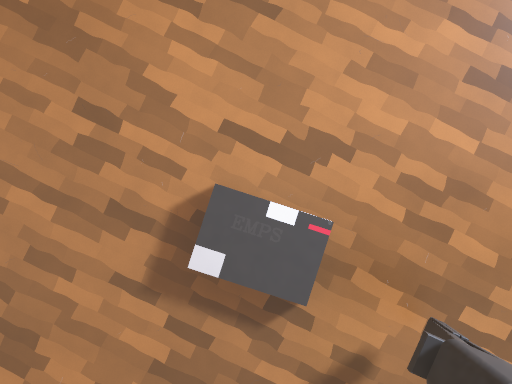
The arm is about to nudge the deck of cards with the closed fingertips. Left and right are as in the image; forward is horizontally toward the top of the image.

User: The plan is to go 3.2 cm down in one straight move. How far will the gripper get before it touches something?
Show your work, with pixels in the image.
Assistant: Path of the gripper's tip: (432, 331) to (417, 320)
Height above the table: 2.5 cm to -0.7 cm
After 2.6 cm, a finger hits the table at (409, 329).
Answer: About 2.6 cm
